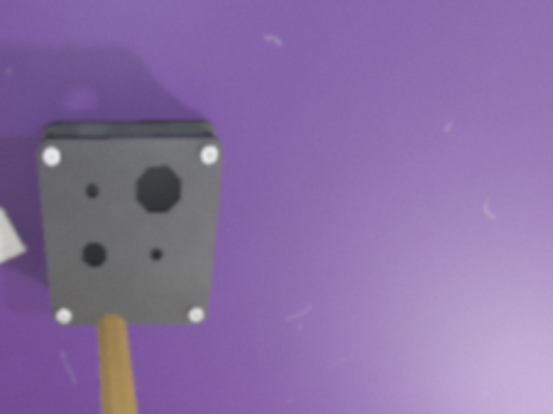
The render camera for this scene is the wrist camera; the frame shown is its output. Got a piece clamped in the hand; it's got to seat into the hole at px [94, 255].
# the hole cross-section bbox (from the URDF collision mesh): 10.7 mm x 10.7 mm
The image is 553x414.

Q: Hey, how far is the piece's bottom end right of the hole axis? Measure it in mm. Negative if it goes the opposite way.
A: +7.3
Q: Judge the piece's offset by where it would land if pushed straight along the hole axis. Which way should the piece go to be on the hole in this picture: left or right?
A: left
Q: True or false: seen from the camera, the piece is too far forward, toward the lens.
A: True
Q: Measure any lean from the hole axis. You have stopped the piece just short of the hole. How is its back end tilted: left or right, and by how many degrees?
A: Right, 3.2°
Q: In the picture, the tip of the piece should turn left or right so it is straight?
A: right
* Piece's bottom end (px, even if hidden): (111, 327)
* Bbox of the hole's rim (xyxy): [81, 242, 107, 267]
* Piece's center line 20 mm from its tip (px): (114, 361)
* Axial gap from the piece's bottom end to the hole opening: 76.3 mm
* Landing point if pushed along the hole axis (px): (112, 233)
